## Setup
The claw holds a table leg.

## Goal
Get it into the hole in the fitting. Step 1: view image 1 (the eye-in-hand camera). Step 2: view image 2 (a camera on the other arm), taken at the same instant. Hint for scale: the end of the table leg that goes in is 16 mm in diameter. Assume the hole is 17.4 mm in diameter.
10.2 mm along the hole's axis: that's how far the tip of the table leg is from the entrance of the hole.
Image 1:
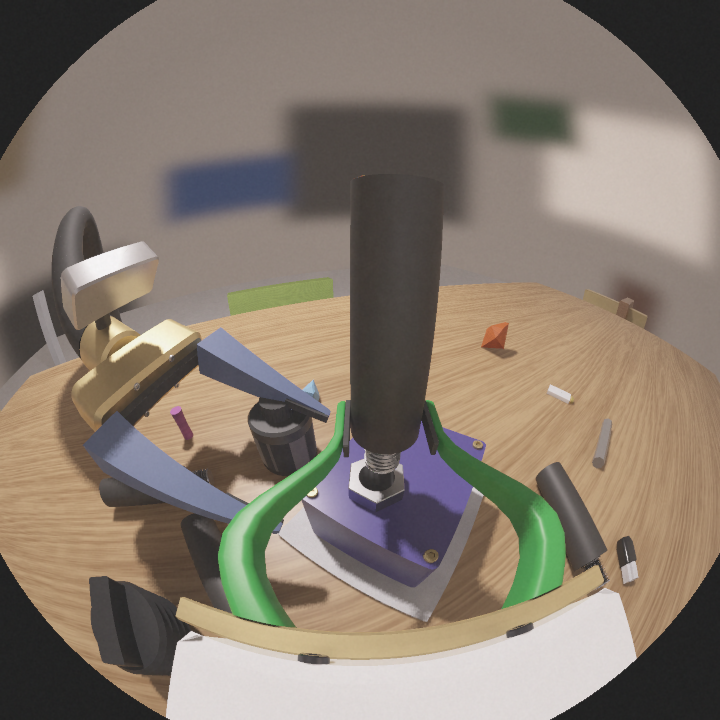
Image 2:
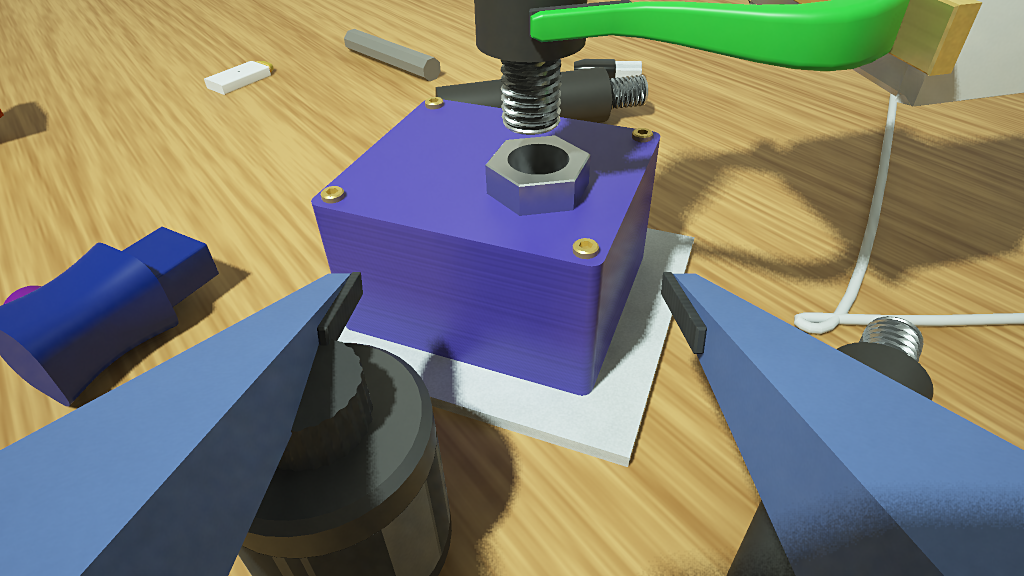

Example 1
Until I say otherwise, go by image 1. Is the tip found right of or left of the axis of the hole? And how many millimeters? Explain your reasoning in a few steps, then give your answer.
Tip at (381, 461), hole at (376, 476)
Gap along the axis ≈ 10.2 mm
Pushed straight in, it lands at (380, 473)
Its miss has a component of 3.5 px right
Scale that way ≈ 2.09 px/mm
Offset = 3.5 / 2.09 = 1.7 mm
Answer: Right, 1.7 mm
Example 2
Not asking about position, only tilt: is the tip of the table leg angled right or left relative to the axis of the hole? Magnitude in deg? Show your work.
Tip at (381, 461)
50 mm back along its center line: (389, 367)
If it were straight, that would be at (389, 367)
The difference has a component of 0.0 px left
At about 3.0 px/mm, that's 0.0 / 3.0 = 0.0 mm
Its top leans asin(0.0 / 50) = 0° that way
Answer: 0 deg
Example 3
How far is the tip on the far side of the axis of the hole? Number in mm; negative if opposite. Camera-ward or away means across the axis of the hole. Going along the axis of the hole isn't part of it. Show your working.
Image 1: tip at (381, 461), hole at (376, 476)
Image 2: tip at (531, 122), hole at (538, 158)
Let g be the gap along the axis, d the offset away from image 1's camera, and s the offset to the right in image 1
s ≈ 1.7 mm
In image 1 it looks 7.2 mm out along the axis: 0.56 g + 0.83 d - 0.01 s = 7.2
In image 2 it looks 9.7 mm out along the axis: 0.87 g - 0.05 d + 0.49 s = 9.7
Solving: g = 10.3 mm, d = 1.8 mm
Answer: 1.8
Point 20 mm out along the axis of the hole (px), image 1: (379, 450)
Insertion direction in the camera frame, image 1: [0.00, 0.87, 0.48]
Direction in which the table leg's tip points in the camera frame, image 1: [0.00, 0.87, 0.48]
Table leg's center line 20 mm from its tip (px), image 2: (530, 48)
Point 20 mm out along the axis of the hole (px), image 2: (538, 89)
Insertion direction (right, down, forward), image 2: [0.02, 0.76, 0.65]
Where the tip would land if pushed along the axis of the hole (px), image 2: (531, 156)
